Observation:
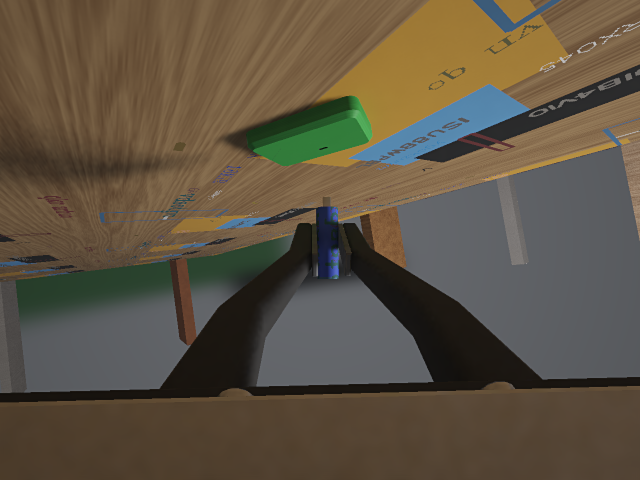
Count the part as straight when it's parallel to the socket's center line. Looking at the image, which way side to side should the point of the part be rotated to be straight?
Left

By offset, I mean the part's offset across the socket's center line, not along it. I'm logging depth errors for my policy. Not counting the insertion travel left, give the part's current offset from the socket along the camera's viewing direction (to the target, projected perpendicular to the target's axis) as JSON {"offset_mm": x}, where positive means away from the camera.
{"offset_mm": 3.5}

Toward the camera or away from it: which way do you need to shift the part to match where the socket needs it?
Toward

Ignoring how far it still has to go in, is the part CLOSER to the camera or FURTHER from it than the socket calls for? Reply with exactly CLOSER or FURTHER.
FURTHER

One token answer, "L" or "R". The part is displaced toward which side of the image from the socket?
L

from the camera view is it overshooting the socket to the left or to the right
to the left

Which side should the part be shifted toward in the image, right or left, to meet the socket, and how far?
Right, 1.8 mm

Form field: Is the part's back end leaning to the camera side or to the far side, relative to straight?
The back end leans 3° to the camera side.
